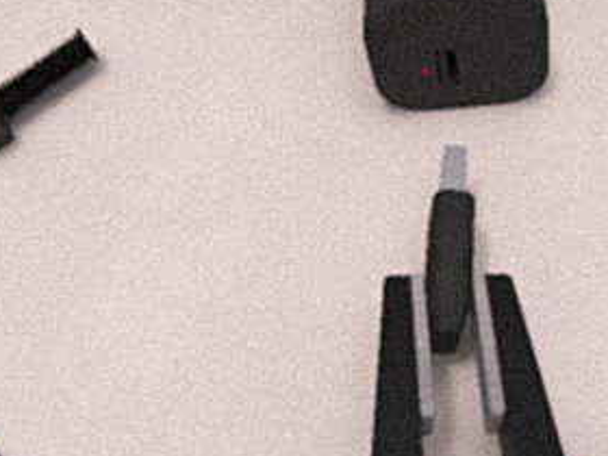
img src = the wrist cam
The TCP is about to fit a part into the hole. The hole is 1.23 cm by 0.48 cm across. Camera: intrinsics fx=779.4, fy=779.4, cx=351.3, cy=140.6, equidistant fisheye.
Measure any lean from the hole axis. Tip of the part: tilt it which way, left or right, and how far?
4° to the left
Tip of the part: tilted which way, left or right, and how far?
4° to the right
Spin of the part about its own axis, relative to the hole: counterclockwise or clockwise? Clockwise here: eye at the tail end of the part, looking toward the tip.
clockwise
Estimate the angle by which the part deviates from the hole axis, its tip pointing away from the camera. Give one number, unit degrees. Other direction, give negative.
1
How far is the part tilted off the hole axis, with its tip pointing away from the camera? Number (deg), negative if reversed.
1
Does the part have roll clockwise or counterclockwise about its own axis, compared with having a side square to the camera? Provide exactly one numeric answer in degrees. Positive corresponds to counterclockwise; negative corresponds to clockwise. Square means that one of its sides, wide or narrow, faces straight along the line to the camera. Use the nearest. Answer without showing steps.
-5
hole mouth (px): (447, 69)
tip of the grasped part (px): (452, 162)
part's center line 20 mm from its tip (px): (449, 247)
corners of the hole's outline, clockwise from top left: (434, 51), (455, 49), (460, 85), (440, 87)
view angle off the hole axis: 47 deg
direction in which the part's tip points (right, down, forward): [0.11, -0.79, 0.60]
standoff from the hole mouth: 26.0 mm
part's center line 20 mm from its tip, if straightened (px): (456, 247)
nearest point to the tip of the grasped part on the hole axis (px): (453, 162)
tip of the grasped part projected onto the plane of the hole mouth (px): (447, 69)
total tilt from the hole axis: 4 deg
